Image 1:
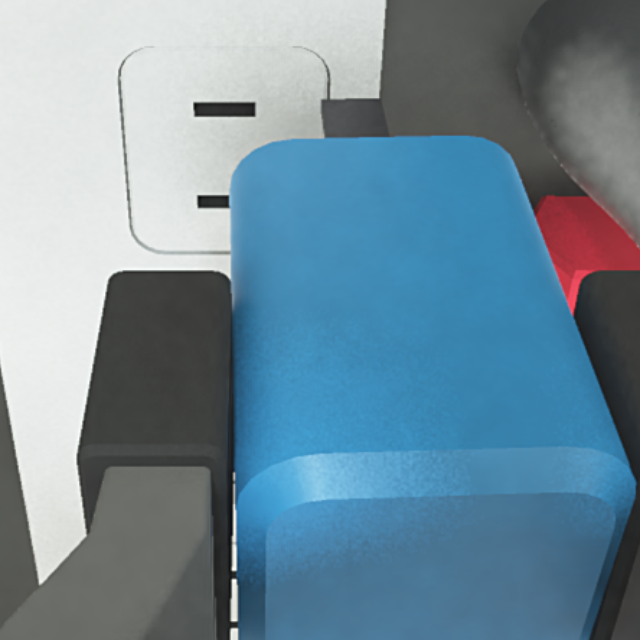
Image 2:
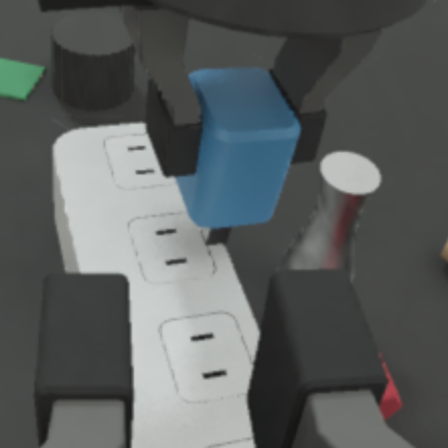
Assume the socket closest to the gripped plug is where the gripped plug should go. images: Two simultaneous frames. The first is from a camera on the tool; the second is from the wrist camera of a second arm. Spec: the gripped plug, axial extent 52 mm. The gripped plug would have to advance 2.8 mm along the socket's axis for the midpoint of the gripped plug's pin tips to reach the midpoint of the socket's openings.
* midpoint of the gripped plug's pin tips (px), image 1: (347,150)
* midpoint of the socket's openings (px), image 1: (225,157)
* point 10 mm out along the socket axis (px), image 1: (223,212)
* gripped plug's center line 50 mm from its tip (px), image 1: (421,581)
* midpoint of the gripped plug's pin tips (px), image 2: (210,228)
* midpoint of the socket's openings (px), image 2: (171,246)
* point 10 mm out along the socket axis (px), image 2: (174,224)
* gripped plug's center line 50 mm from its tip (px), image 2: (242,104)
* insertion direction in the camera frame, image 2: [-0.03, 0.76, 0.65]
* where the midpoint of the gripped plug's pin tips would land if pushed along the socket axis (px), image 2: (209,234)
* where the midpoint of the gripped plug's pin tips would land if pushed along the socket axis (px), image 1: (345,136)
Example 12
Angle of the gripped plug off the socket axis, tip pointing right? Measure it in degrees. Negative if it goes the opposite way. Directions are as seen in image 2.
-3
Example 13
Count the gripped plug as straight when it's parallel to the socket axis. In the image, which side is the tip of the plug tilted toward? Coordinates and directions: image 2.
Left
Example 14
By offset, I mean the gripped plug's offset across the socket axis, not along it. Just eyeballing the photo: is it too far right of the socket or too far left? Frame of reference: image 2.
It's too far right.
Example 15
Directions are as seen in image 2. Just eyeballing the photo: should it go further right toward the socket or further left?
It should go further left.
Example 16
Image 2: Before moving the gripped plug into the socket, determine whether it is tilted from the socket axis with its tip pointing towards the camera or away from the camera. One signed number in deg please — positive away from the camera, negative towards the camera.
1
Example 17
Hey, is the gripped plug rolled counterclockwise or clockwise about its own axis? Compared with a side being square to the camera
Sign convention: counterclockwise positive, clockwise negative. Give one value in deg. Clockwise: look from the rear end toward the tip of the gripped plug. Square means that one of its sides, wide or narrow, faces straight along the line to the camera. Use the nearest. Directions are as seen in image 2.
28
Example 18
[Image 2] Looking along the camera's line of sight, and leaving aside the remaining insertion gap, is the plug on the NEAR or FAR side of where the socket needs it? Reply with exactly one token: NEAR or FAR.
FAR
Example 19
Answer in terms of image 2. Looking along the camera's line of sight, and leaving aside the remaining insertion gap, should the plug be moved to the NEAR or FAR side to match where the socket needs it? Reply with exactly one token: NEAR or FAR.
NEAR
